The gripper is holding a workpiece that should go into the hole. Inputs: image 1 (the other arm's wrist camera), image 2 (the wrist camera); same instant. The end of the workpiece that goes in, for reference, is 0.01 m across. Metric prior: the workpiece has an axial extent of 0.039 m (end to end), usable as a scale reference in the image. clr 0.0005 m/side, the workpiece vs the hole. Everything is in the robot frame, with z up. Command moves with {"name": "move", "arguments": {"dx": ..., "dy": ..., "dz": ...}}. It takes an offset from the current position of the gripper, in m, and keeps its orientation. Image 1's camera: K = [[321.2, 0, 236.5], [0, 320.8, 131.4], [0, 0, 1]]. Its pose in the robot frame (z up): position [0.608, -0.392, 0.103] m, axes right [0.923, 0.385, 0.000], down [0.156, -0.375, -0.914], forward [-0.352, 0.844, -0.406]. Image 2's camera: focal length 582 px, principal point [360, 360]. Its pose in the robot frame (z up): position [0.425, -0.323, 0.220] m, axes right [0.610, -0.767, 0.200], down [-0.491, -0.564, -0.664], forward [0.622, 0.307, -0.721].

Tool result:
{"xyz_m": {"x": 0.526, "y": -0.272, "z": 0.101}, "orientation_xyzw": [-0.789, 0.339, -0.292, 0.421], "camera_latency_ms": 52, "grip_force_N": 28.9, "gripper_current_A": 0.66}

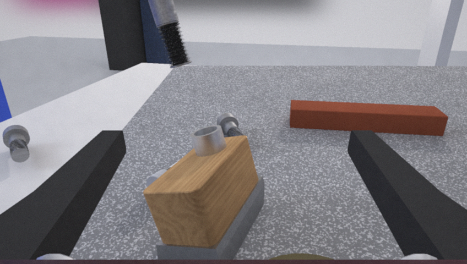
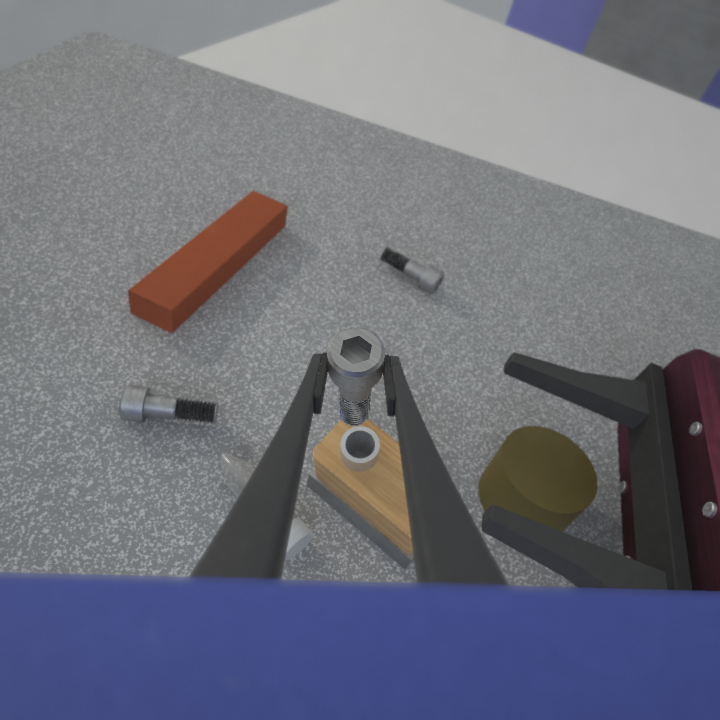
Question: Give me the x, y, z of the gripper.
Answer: {"x": 0.526, "y": -0.272, "z": 0.101}

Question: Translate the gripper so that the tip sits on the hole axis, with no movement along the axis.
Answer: {"name": "move", "arguments": {"dx": 0.003, "dy": -0.001, "dz": 0.001}}
